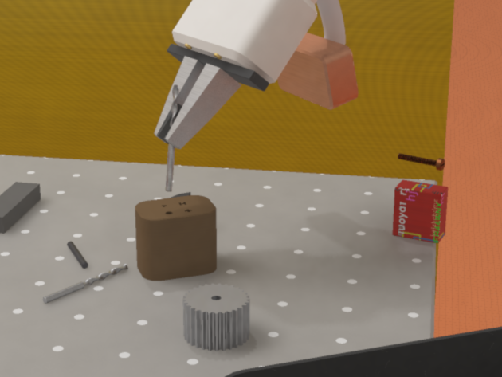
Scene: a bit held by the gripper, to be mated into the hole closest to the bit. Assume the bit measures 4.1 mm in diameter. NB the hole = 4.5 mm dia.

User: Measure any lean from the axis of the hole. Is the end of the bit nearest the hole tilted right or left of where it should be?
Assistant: left
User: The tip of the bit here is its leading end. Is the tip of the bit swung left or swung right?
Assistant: It's swung left.
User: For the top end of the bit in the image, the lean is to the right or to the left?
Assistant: right
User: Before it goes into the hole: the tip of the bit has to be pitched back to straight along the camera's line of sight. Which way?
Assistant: Away from the lens
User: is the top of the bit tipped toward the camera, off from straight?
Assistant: no
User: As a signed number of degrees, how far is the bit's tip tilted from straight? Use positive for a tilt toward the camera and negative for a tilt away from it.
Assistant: +20.4°
